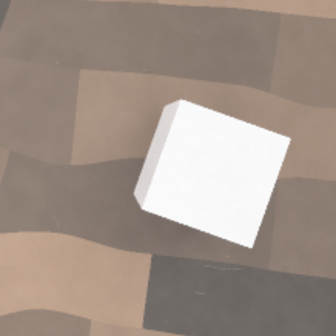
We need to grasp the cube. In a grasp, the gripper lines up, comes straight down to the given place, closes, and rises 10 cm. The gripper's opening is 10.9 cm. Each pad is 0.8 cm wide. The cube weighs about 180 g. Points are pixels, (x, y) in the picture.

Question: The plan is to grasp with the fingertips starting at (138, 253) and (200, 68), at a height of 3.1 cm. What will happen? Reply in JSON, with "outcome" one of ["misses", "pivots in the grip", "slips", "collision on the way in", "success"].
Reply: {"outcome": "success"}
